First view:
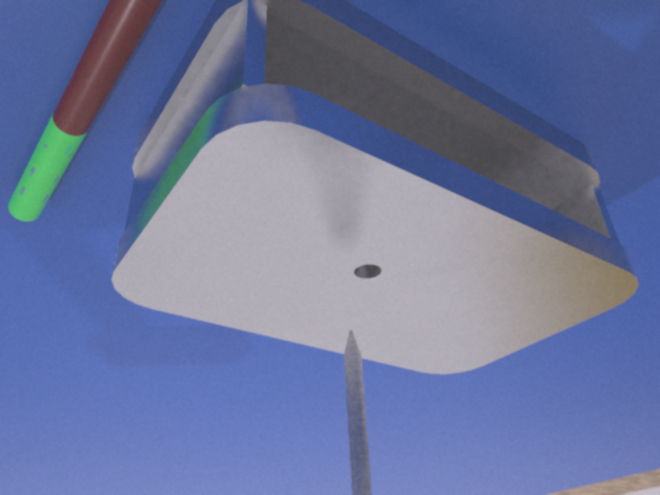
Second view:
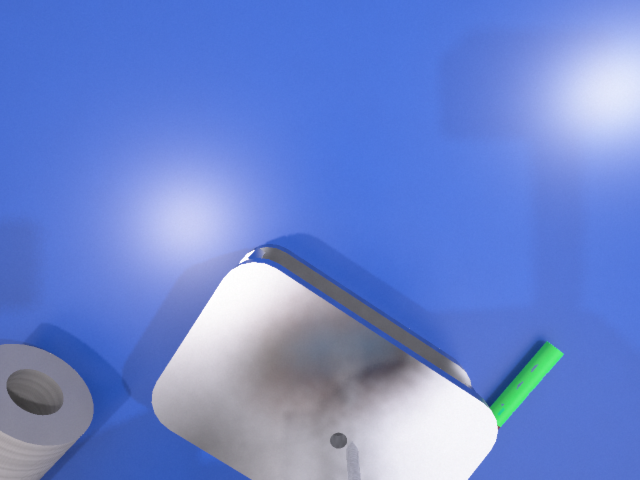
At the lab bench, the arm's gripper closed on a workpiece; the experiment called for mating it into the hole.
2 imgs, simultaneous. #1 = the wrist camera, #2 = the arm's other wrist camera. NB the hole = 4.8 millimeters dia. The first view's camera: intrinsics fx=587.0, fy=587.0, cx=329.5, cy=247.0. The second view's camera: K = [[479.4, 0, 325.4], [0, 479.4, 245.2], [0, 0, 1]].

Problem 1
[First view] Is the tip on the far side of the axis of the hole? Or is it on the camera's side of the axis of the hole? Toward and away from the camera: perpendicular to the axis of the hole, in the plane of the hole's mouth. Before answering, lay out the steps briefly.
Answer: The first view: tip at (350, 330), hole at (367, 271)
The second view: tip at (351, 441), hole at (338, 440)
Let g be the gap along the axis, d the offset away from the first view's camera, and s the offset to the right in the first view
s ≈ -3.7 mm
In the first view it looks 9.8 mm out along the axis: 0.86 g + 0.5 d + 0.01 s = 9.8
In the second view it looks 0.3 mm out along the axis: 0.52 g - 0.85 d + 0.05 s = 0.3
Solving: g = 8.7 mm, d = 4.7 mm
=> Far side

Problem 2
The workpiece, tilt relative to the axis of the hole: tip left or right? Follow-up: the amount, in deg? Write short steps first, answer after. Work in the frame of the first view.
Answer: Tip at (350, 330)
20 mm back along its center line: (359, 452)
If it were straight, that would be at (358, 450)
The difference has a component of 0.2 px right
At about 6.52 px/mm, that's 0.2 / 6.52 = 0.0 mm
Its tail end leans asin(0.0 / 20) = 0° that way
=> 0°

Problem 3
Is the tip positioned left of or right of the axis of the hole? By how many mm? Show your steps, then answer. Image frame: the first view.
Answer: Tip at (350, 330), hole at (367, 271)
Gap along the axis ≈ 8.6 mm
Pushed straight in, it lands at (347, 286)
Its miss has a component of 20.9 px left
Scale that way ≈ 5.7 px/mm
Offset = 20.9 / 5.7 = 3.7 mm
=> Left, 3.7 mm

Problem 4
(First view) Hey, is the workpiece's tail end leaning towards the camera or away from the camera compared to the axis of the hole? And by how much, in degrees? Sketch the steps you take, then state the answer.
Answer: Tip at (350, 330)
20 mm back along its center line: (359, 452)
If it were straight, that would be at (358, 450)
The difference has a component of 2.2 px away from the camera
At about 1.63 px/mm, that's 2.2 / 1.63 = 1.3 mm
Its tail end leans asin(1.3 / 20) = 4° that way, so its tip points towards the camera
=> Away, 4°

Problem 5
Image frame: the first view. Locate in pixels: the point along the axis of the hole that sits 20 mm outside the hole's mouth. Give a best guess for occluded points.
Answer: (377, 383)

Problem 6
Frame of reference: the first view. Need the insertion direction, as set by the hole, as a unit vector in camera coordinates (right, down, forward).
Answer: [-0.04, -0.84, 0.54]

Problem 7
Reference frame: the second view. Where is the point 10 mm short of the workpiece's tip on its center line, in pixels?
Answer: (353, 462)

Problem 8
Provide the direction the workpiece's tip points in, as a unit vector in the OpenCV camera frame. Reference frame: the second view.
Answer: [0.02, -0.09, 1.00]

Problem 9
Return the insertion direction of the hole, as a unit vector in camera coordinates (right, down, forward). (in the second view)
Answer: [0.01, -0.16, 0.99]

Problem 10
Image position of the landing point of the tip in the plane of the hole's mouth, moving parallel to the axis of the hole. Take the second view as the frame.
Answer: (350, 424)
